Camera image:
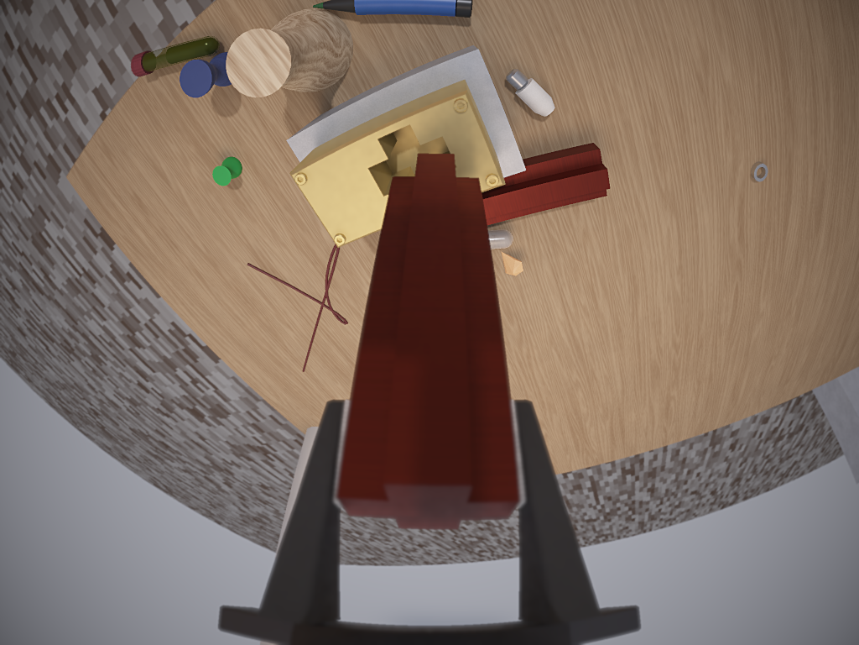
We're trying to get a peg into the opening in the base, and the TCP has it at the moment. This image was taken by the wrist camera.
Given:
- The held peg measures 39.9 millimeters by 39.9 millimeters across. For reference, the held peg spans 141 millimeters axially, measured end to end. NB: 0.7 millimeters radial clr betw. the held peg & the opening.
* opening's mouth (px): (411, 167)
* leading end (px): (435, 191)
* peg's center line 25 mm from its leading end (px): (435, 220)
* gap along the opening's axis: 16 mm
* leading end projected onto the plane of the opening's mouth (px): (437, 179)
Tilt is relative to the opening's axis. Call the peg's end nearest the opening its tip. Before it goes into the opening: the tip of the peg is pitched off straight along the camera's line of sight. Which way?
Toward the lens
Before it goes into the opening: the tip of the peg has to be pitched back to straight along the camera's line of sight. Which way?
Away from the lens
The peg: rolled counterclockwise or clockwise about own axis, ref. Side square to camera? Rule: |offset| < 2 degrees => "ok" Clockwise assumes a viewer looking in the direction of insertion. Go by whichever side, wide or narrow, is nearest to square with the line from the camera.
ok
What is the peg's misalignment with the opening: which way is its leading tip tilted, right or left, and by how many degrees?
Left, 3.2 degrees
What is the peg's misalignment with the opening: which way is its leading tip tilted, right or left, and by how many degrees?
Left, 3.2 degrees
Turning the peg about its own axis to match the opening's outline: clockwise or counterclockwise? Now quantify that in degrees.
24.5 degrees counterclockwise
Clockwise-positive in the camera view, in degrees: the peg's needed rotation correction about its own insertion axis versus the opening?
-24.5°
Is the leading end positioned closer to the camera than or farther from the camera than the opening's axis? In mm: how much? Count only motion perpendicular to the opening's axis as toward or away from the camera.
4 mm farther
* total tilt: 5.9 degrees
